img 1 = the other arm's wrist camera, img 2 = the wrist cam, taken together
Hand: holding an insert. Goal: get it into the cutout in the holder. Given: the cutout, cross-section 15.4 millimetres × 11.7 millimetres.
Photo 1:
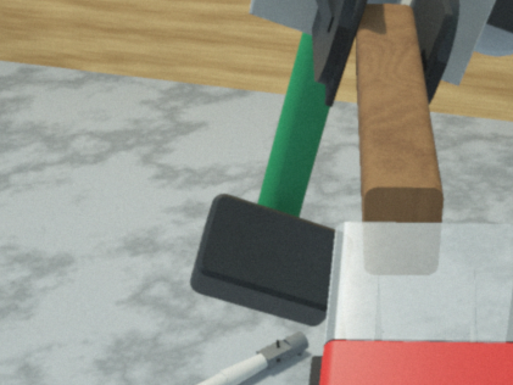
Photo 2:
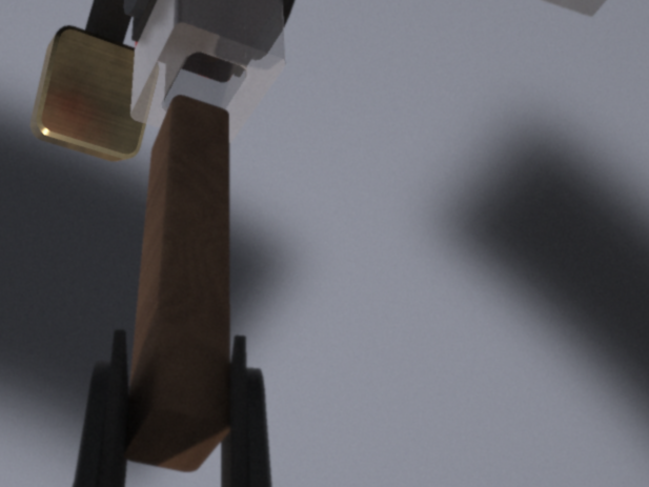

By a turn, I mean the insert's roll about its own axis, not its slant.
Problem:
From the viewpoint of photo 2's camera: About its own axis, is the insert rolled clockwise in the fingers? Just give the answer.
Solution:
Yes
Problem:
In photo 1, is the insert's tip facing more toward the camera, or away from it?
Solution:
Toward
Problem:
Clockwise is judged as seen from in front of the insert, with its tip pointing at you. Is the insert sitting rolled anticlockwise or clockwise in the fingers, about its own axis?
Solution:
Anticlockwise
